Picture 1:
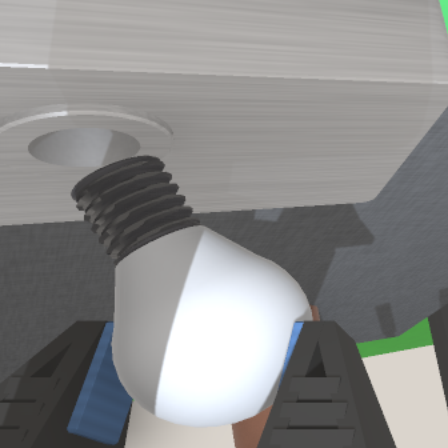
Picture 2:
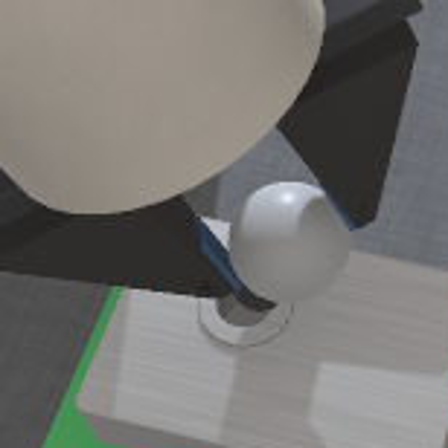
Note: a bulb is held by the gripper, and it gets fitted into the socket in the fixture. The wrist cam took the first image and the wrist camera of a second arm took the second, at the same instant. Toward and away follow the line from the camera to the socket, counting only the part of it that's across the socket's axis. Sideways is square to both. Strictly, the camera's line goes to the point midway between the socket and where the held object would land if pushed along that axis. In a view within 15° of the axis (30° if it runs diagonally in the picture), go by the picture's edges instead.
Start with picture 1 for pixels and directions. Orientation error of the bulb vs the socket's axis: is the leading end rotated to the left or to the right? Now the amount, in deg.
21° left
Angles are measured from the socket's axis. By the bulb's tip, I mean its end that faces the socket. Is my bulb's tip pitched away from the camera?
No.
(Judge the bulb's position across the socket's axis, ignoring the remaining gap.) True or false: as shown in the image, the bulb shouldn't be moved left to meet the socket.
False
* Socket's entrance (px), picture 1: (86, 148)
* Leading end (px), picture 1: (116, 176)
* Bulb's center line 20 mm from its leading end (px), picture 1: (193, 296)
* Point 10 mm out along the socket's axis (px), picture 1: (92, 213)
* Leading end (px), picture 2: (257, 286)
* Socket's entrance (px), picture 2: (245, 301)
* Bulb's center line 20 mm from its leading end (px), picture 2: (281, 254)
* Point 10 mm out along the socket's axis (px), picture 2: (239, 280)
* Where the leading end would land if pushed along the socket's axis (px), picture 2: (260, 297)
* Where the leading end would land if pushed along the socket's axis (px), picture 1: (112, 142)
